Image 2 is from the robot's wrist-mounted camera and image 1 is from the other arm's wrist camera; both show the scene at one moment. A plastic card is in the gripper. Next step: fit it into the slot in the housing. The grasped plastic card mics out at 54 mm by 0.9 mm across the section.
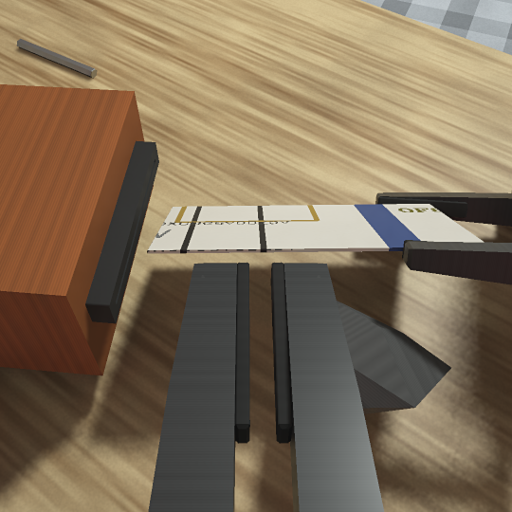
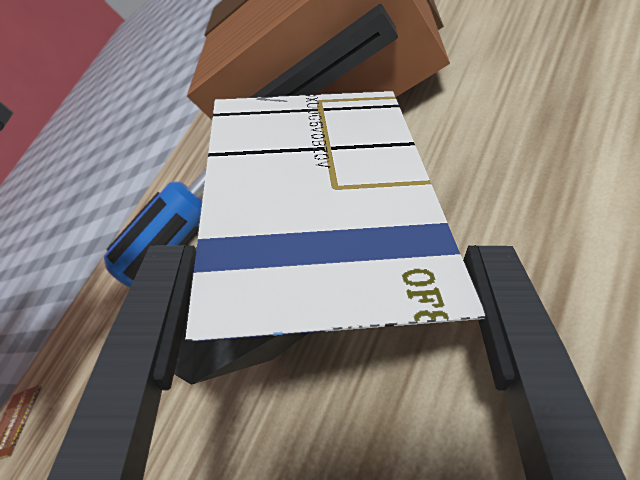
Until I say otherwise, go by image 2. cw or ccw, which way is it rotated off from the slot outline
cw

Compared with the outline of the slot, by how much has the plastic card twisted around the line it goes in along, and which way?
Clockwise, 37°.

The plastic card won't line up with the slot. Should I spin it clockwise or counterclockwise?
Spin it 37° counterclockwise.

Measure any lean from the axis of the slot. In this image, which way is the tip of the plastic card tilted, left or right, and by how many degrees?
Left, 5 degrees

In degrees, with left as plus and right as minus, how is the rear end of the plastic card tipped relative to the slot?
-5°

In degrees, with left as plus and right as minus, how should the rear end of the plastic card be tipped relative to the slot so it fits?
+5°

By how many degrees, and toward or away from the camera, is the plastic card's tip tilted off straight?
4 degrees, away from the camera.

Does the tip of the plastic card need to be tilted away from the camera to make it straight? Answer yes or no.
no

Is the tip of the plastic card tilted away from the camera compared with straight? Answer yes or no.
yes
